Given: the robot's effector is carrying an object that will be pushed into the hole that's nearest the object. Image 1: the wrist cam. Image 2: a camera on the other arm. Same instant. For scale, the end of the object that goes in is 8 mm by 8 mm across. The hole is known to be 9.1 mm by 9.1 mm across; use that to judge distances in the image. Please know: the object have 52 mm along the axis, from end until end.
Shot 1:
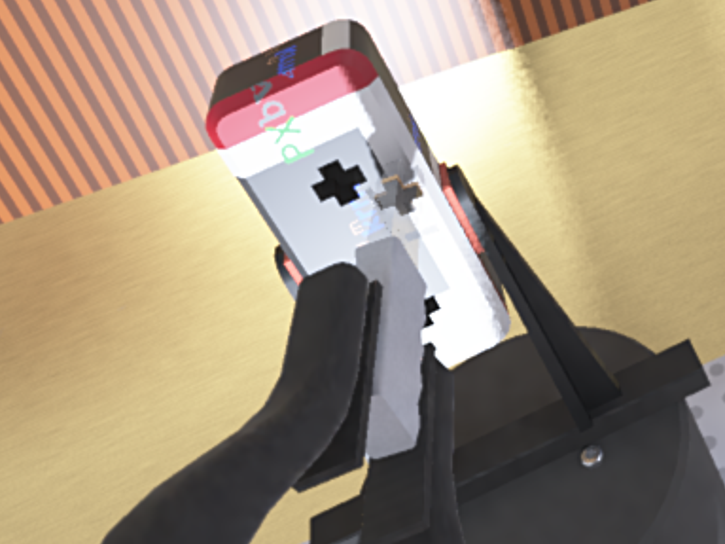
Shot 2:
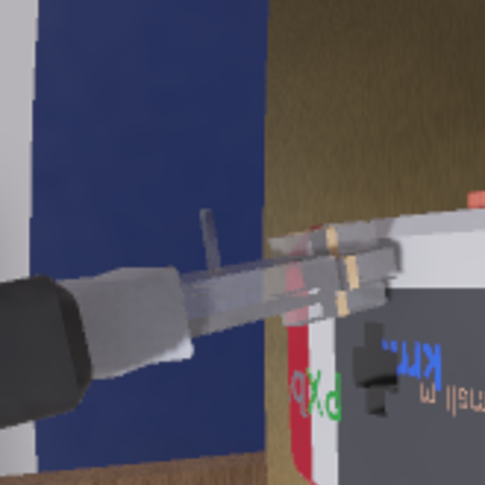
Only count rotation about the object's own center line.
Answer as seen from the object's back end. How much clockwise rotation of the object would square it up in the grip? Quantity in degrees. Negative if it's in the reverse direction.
-8.1
